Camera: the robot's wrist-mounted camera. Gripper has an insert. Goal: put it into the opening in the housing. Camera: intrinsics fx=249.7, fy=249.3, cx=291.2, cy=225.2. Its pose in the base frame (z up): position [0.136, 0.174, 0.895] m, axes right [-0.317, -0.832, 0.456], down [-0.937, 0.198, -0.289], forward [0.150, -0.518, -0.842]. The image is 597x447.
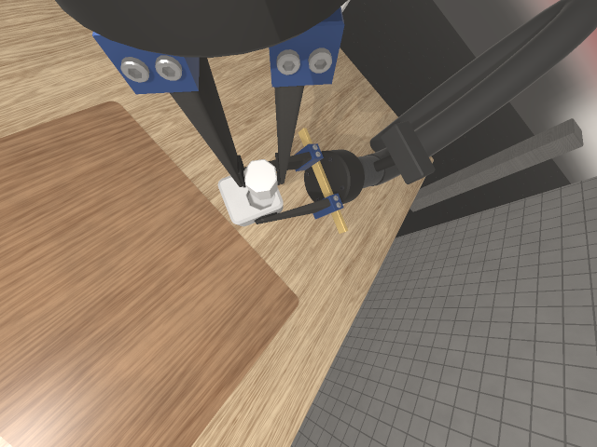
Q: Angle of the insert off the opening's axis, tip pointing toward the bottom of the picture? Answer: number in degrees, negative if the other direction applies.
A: 0
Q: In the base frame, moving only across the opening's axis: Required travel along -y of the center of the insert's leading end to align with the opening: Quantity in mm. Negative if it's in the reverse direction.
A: -3.9
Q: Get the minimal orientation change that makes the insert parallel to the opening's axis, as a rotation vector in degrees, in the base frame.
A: [-1, 0, 0]
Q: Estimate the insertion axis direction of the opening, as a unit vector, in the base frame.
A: [0.11, -0.47, -0.87]
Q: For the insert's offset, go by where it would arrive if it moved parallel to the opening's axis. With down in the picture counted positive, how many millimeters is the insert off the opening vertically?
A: -1.8 mm
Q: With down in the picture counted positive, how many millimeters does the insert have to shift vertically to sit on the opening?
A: 1.8 mm
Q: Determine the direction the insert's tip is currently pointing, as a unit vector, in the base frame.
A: [0.11, -0.46, -0.88]
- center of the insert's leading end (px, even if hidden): (263, 186)
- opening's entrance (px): (260, 195)
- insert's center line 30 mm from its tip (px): (260, 175)
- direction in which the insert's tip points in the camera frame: [-0.05, 0.06, 1.00]
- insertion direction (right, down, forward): [-0.04, 0.05, 1.00]
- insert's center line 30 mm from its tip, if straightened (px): (259, 175)
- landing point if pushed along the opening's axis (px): (265, 193)
